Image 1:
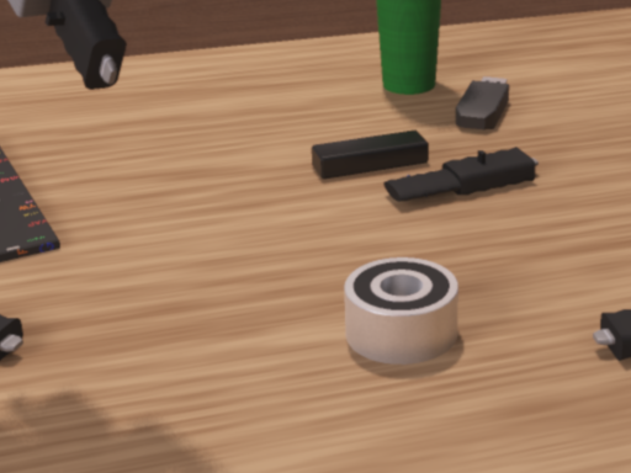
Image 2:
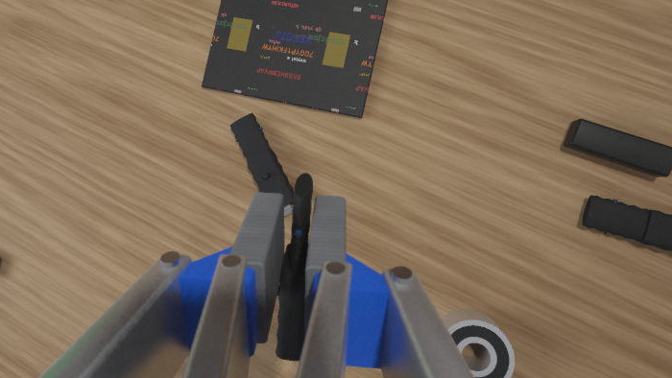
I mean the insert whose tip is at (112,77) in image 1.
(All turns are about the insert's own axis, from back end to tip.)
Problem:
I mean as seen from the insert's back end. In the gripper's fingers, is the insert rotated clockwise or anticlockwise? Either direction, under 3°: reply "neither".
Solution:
neither
